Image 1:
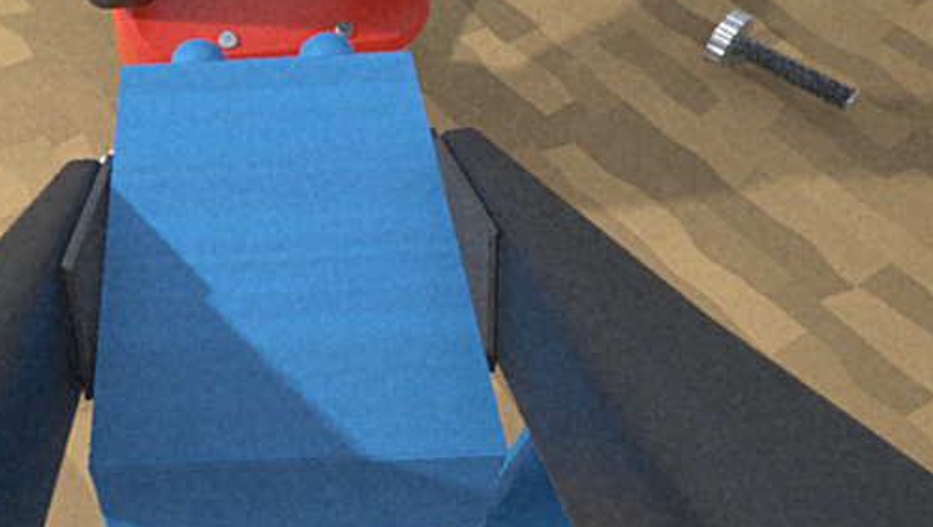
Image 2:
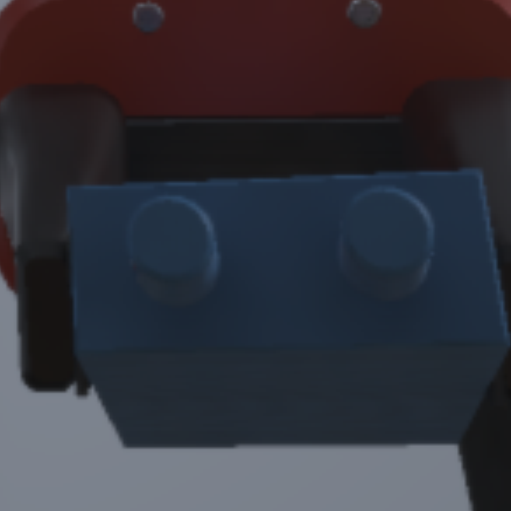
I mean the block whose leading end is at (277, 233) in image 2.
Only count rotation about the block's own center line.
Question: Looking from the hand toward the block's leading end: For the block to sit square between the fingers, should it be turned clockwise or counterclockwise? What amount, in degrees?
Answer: 2 deg counterclockwise
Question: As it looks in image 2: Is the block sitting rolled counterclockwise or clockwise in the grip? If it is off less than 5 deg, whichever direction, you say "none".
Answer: none
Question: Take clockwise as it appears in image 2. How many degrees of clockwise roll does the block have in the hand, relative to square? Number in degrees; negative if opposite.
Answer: -2
